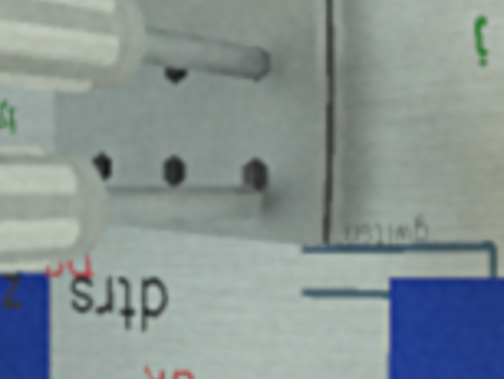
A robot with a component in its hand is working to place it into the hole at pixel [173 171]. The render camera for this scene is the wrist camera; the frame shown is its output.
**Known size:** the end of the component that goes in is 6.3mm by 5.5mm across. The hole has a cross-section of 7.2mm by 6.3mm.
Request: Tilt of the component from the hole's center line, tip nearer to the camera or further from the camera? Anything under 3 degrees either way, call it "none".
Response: none
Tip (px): x=251, y=201
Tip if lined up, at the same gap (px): x=168, y=171
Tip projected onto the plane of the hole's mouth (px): x=256, y=201
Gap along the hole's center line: 2 mm
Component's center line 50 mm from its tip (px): x=83, y=206
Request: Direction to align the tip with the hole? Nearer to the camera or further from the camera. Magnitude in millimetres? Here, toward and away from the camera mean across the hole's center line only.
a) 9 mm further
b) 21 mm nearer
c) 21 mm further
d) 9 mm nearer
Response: c
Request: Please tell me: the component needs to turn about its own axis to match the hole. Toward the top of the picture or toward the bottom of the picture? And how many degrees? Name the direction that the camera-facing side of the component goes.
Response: Can't tell exactly from this view: probably between 20 degrees up and 14 degrees down. A closer look or another angle would help.
